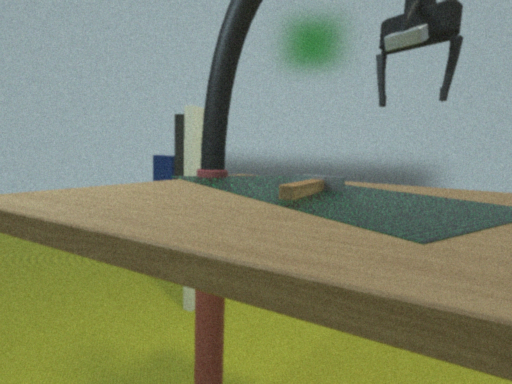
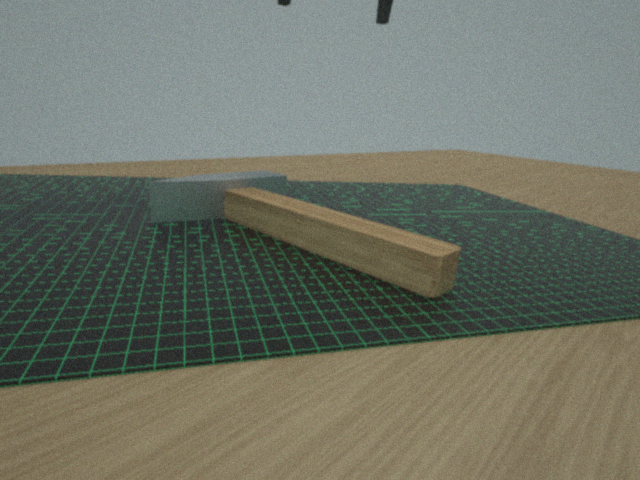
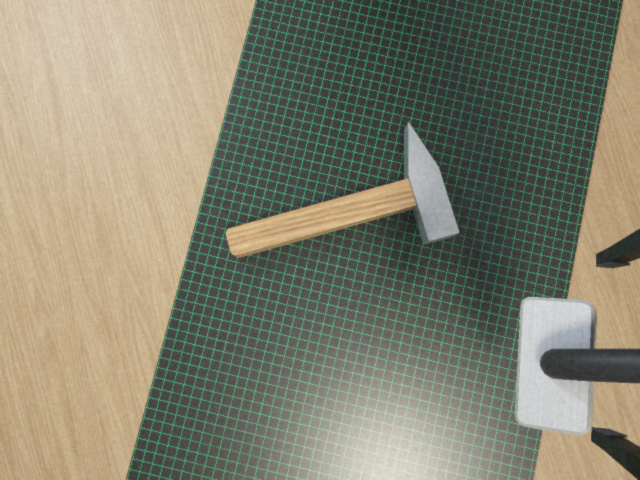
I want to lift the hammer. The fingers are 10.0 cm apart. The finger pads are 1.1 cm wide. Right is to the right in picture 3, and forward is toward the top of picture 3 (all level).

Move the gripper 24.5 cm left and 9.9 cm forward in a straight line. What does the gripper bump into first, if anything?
Nothing
